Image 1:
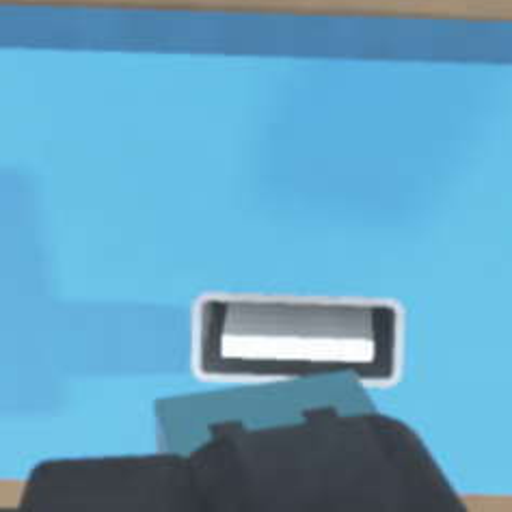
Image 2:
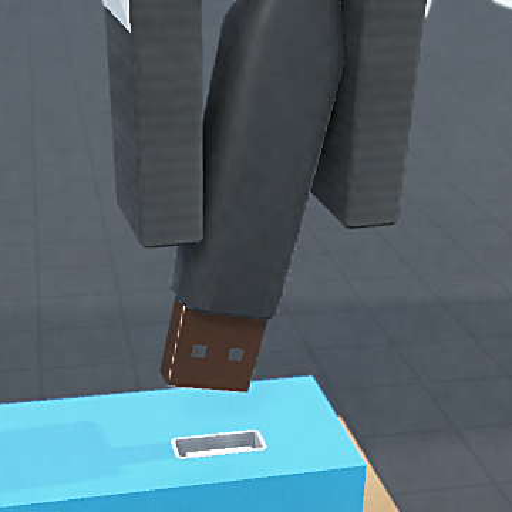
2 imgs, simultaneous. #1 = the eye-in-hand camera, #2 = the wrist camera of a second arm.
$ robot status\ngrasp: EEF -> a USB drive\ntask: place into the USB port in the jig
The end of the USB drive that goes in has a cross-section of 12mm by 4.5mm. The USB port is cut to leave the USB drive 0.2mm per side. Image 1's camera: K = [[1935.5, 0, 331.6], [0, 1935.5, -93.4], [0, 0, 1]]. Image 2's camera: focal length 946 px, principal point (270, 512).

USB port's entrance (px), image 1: (297, 339)
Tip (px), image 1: (256, 418)
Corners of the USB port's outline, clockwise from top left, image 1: (201, 299), (396, 306), (393, 379), (199, 373)
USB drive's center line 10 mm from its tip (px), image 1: (292, 494)
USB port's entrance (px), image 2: (218, 444)
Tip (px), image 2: (204, 383)
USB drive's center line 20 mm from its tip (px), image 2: (236, 243)
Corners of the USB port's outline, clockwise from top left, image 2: (174, 440), (255, 431), (263, 448), (179, 457)
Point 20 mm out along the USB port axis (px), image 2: (217, 316)
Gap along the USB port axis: 10.6 mm
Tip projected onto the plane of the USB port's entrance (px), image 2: (205, 448)
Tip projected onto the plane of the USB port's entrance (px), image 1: (263, 350)
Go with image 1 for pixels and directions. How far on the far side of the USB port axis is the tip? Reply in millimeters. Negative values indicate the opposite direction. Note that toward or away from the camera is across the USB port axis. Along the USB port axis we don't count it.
0.9
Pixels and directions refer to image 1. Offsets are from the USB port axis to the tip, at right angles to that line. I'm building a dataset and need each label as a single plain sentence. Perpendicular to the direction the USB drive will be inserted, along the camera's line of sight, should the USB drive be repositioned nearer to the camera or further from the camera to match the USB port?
It should be repositioned nearer to the camera.
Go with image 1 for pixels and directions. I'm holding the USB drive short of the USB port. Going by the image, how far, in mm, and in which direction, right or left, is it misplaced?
2.1 mm, left
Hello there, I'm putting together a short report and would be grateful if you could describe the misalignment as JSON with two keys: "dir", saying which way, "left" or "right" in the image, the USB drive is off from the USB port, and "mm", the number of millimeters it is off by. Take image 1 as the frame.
{"dir": "left", "mm": 2.1}
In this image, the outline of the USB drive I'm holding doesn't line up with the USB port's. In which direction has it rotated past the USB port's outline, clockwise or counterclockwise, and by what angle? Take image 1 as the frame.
Counterclockwise, 5°.
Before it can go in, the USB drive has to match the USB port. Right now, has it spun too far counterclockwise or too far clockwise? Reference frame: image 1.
counterclockwise
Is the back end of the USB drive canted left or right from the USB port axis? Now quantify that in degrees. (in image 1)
13° right
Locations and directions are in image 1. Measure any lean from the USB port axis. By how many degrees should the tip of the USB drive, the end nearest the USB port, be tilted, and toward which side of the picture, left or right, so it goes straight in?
13° to the right
